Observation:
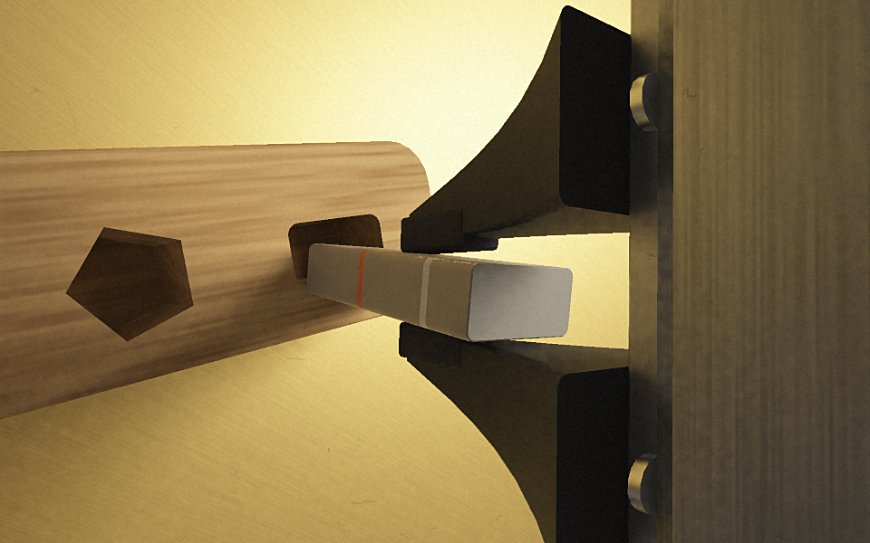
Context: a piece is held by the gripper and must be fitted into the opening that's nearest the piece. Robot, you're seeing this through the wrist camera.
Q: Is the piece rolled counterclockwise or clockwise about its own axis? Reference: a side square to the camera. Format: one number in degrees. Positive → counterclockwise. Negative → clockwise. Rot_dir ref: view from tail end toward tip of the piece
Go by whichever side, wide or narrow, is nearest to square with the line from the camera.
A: 7.7
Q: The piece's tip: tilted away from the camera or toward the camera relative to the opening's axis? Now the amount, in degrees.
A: Away, 3.6°
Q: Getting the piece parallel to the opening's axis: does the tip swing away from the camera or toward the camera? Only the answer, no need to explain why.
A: Toward
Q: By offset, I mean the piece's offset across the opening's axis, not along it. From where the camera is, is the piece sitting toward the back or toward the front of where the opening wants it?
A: back
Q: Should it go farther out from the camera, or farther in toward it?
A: Farther in toward the camera, 1.6 mm.
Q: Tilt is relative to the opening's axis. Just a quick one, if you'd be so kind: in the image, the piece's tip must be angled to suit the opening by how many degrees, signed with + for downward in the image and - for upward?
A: +6.4°
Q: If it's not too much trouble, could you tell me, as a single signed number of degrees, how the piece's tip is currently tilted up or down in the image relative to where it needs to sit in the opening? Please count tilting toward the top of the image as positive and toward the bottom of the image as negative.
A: +6.4°
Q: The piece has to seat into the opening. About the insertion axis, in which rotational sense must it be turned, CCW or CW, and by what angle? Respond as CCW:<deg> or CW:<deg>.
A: CCW:11.7
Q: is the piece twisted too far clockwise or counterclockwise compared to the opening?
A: clockwise
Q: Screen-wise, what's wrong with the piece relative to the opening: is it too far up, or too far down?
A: It's too far down on the screen.
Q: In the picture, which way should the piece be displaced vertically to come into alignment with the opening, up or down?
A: Up
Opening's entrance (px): [339, 247]
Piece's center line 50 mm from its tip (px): [520, 302]
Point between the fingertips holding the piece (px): [416, 287]
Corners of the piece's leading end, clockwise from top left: [309, 242], [392, 248], [389, 294], [305, 293]
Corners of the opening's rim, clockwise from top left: [286, 224], [378, 212], [386, 268], [297, 286]
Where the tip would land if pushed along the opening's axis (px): [348, 270]
